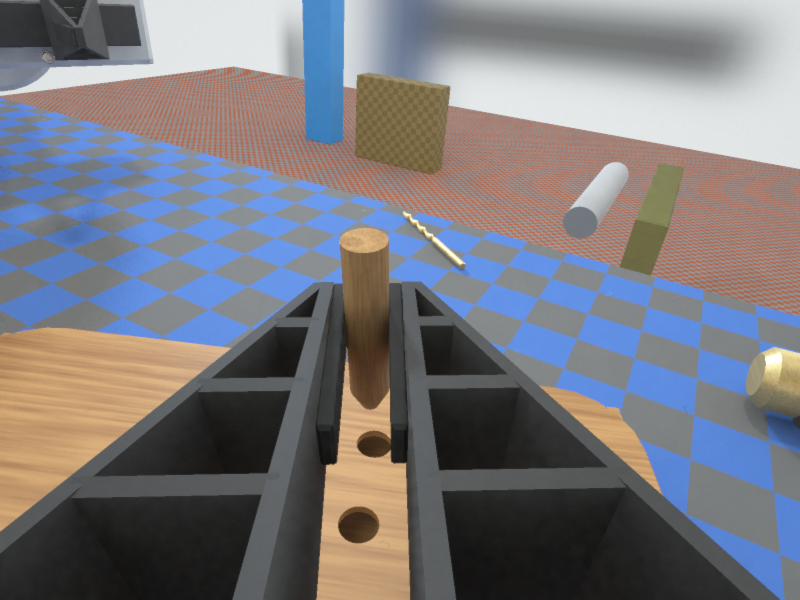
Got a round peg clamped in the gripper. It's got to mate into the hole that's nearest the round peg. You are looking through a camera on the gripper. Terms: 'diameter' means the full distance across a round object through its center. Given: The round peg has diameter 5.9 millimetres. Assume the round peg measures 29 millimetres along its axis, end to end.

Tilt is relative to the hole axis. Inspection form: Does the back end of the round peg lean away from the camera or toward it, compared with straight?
The back end leans 5° toward the camera.
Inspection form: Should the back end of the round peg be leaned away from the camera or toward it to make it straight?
The back end should be leaned 5° away from the camera.
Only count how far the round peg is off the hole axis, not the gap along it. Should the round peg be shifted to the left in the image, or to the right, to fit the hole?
It should be shifted to the left.
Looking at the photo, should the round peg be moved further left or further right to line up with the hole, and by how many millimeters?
Further left, 1.0 mm
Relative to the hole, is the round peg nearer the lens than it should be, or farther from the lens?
Nearer
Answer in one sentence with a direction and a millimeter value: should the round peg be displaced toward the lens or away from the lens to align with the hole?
It should be displaced 3.3 mm away from the lens.
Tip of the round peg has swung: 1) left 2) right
2
